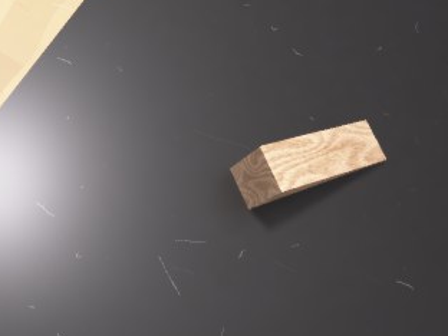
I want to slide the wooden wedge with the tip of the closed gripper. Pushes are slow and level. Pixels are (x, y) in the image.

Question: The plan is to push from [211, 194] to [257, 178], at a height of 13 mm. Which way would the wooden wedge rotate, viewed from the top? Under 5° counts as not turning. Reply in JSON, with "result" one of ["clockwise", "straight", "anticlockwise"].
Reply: {"result": "straight"}
